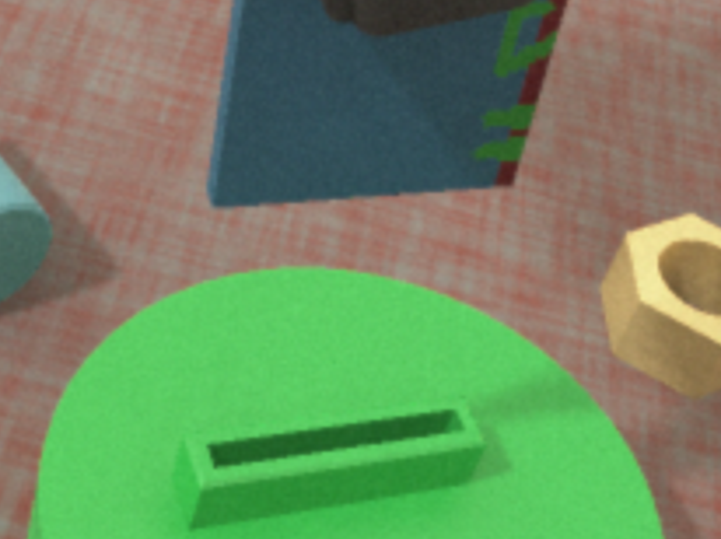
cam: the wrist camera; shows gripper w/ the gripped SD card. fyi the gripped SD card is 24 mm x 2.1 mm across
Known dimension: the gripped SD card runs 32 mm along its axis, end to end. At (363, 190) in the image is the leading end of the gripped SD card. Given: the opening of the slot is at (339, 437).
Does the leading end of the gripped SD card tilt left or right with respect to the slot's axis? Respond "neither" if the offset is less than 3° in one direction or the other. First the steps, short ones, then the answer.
Leading end at (363, 190)
10 mm back along its center line: (386, 84)
If it were straight, that would be at (396, 90)
The difference has a component of 11.3 px left
At about 13.94 px/mm, that's 11.3 / 13.94 = 0.8 mm
Its tail end leans asin(0.8 / 10) = 5° that way, so its leading end points right
Final answer: right
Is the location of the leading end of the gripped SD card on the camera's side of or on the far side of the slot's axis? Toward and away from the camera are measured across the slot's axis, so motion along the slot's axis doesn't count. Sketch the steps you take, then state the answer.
Leading end at (363, 190), slot at (339, 437)
Gap along the axis ≈ 32.1 mm
Pushed straight in, it lands at (277, 448)
Its miss has a component of 31.3 px towards the camera
Scale that way ≈ 8.71 px/mm
Offset = 31.3 / 8.71 = 3.6 mm
Final answer: camera's side
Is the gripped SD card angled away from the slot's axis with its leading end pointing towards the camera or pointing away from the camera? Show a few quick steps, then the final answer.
If it were straight, the gripped SD card would be seen about 49° from end-on
It's seen about 51° from end-on
Its tail end leans 51 - 49 = 2° away from the camera, so its leading end points towards the camera
Final answer: towards
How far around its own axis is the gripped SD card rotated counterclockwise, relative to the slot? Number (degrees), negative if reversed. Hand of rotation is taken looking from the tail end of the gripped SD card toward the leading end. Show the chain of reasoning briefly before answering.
Across its leading end, its midline runs from (208, 201) to (507, 179)
Matched to the slot, that would run from (211, 207) to (504, 174)
So it's rolled about 3° clockwise
Final answer: -3
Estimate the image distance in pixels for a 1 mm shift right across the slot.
11.1
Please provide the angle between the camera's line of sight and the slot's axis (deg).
40
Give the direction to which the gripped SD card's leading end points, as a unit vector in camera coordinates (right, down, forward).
[-0.18, 0.76, 0.63]
